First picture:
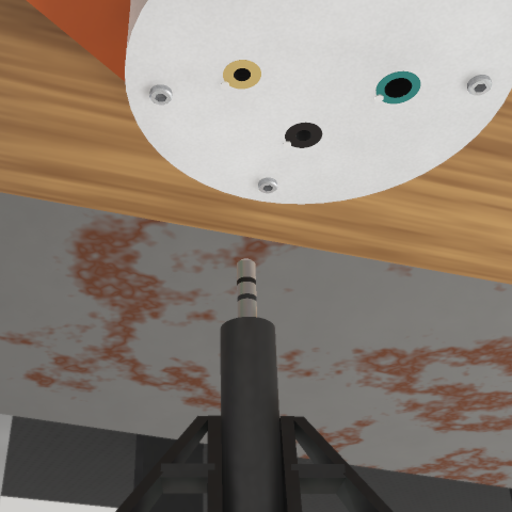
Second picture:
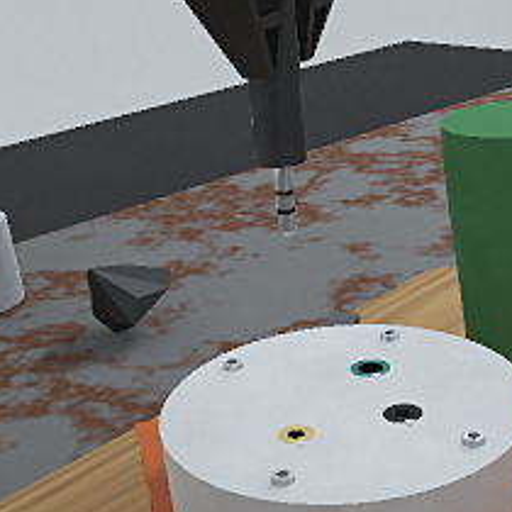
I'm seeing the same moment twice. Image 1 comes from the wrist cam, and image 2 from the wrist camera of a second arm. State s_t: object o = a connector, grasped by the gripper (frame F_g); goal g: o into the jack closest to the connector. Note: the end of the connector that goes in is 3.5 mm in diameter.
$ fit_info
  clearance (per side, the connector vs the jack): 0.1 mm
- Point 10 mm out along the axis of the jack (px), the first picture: (243, 108)
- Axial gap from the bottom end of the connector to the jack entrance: 46 mm
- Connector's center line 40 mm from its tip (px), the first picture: (251, 476)
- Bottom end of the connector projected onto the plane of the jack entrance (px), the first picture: (241, 84)
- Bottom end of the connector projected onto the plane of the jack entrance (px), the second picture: (307, 436)
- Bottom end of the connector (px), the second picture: (288, 232)
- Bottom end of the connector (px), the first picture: (245, 262)
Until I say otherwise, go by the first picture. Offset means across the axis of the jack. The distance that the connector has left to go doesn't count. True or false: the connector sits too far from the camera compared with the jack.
True
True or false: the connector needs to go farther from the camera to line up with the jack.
False
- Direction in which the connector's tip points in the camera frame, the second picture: [0.10, 0.85, 0.52]
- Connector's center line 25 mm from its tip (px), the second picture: (276, 100)
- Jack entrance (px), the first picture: (242, 74)
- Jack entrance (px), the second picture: (296, 434)
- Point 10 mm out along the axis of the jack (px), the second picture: (292, 394)
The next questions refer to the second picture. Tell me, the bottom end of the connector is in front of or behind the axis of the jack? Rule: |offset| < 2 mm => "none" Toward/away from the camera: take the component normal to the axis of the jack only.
none
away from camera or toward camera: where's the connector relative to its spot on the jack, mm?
toward camera, 1 mm
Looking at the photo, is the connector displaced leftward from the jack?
No
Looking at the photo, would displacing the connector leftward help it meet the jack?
Yes
